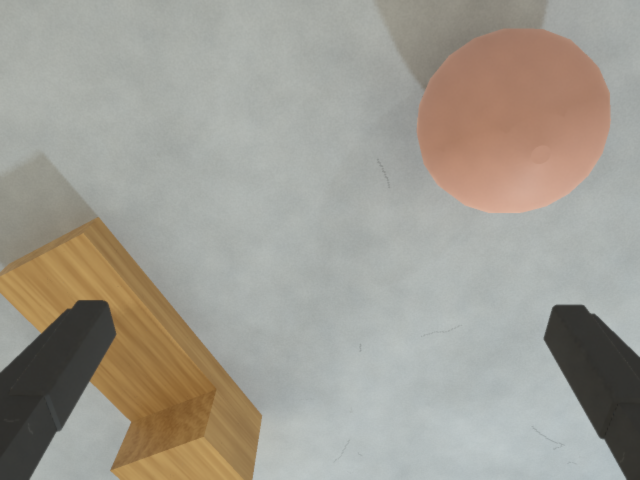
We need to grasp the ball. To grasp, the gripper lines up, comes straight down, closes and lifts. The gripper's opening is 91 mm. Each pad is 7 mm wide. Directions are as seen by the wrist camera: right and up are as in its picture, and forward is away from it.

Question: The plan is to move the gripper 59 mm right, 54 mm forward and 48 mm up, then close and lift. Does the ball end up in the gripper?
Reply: Yes.

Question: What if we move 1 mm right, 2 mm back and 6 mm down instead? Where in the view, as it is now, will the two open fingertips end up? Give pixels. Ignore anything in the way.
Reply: (114, 347) and (554, 352)

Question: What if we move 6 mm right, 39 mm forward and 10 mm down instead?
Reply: (190, 329) and (504, 332)

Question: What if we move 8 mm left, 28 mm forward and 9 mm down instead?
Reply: (126, 336) and (467, 339)

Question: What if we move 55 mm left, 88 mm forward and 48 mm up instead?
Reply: (68, 160) and (300, 161)

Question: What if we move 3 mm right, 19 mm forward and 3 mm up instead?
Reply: (157, 295) and (522, 298)
